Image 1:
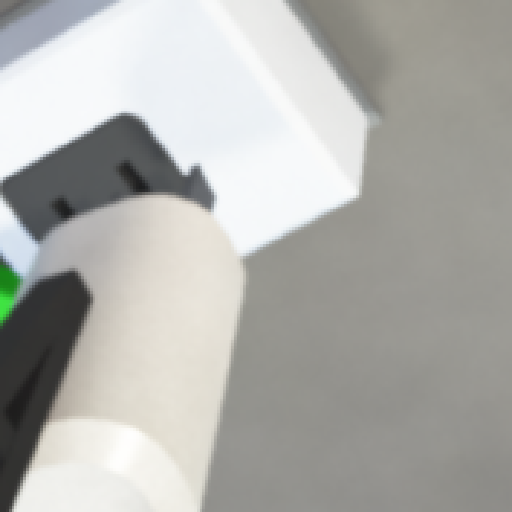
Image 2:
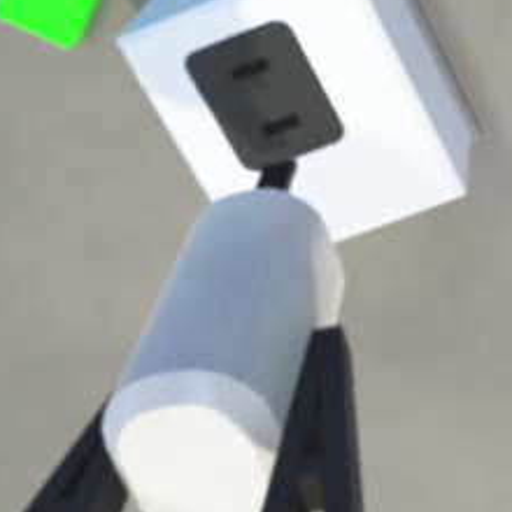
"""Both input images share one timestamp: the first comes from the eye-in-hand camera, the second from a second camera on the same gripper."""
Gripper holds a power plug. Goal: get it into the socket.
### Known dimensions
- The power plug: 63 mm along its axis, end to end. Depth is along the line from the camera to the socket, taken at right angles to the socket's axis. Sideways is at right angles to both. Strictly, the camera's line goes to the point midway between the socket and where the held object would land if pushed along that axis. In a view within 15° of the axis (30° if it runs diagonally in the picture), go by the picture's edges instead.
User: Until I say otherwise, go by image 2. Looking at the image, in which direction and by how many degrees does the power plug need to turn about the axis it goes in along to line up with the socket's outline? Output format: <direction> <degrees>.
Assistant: counterclockwise 10

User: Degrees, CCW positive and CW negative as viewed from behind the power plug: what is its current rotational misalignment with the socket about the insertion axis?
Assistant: -10°

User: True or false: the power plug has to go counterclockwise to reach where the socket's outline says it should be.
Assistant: True.

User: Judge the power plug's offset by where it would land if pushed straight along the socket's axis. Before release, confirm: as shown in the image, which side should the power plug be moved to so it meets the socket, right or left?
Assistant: Left

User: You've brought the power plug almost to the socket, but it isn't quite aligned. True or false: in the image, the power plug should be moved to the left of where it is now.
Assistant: True

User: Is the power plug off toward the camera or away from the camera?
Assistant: away from the camera
